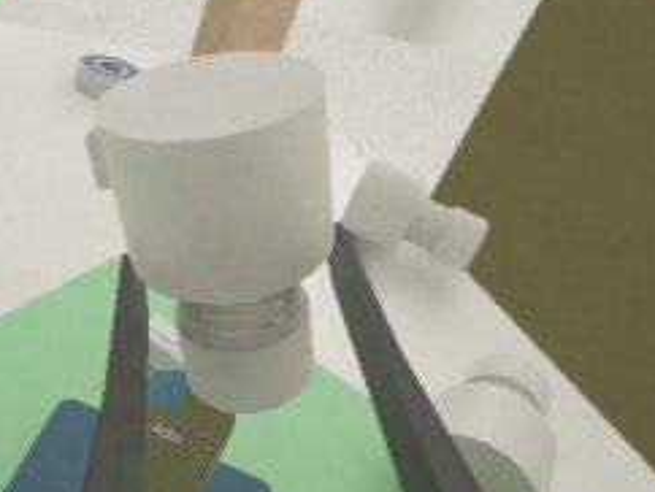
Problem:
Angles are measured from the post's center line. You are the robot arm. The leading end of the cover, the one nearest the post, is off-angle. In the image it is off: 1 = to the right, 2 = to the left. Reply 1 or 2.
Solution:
1

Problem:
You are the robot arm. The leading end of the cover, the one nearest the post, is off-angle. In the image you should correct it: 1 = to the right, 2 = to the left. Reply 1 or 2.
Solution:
2

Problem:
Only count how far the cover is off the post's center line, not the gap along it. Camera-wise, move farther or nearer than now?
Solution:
Nearer

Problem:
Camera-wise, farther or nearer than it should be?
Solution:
Farther

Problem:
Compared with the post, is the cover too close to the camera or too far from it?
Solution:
Too far

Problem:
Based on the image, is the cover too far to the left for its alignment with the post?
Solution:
No

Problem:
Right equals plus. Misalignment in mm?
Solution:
10.0 mm

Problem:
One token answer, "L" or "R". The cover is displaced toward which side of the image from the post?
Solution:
R
